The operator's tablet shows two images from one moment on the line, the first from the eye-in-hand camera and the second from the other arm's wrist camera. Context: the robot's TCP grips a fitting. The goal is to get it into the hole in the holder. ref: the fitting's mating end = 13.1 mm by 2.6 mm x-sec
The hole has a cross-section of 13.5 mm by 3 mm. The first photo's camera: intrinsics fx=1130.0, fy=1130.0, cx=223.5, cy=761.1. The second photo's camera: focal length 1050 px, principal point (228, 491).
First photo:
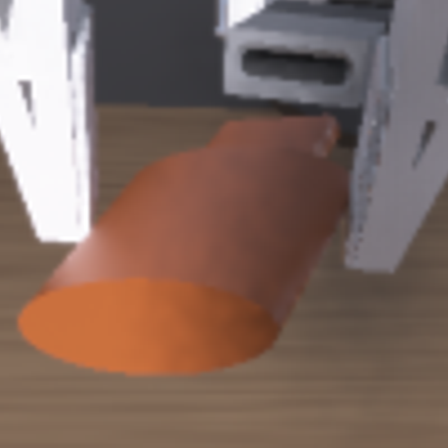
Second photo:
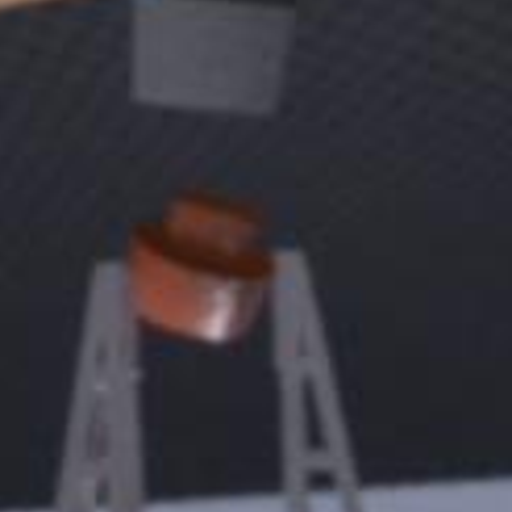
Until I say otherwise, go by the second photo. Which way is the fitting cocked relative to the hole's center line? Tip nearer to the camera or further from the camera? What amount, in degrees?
nearer, 10 deg
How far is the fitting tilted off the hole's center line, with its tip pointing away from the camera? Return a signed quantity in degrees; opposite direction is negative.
-10
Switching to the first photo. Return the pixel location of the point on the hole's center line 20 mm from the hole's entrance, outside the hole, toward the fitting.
(259, 97)
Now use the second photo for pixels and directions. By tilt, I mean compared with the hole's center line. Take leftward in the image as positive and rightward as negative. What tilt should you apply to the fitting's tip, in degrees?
4°
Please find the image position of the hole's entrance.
(205, 85)
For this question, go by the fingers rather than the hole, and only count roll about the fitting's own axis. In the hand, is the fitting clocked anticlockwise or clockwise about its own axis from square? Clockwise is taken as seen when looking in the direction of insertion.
anticlockwise
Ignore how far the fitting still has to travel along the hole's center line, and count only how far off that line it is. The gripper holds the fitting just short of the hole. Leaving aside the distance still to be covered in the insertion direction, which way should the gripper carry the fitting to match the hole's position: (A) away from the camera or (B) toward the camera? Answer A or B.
B
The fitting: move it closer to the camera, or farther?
Closer
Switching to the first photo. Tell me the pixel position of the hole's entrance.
(293, 68)
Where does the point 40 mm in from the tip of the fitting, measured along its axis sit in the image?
(154, 313)
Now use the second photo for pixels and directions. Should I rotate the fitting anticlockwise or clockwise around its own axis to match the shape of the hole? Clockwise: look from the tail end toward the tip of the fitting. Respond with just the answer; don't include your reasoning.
clockwise
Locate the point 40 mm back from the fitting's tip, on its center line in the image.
(187, 304)
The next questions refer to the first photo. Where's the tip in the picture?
(280, 130)
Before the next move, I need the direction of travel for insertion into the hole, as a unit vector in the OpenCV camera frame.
[0.24, -0.62, 0.75]
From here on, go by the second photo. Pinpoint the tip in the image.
(218, 204)
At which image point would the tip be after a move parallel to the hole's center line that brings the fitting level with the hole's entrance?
(235, 76)
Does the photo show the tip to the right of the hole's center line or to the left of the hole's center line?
right
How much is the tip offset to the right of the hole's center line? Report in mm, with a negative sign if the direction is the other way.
3.6
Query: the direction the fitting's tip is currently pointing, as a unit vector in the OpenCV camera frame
[0.15, -0.19, -0.97]
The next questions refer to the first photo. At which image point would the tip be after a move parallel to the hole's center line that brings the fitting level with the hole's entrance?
(321, 88)
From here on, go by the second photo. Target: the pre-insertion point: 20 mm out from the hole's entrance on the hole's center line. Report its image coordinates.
(194, 189)
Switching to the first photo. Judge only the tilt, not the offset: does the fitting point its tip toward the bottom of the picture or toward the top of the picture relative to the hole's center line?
up
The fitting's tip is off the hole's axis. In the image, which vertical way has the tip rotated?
Up
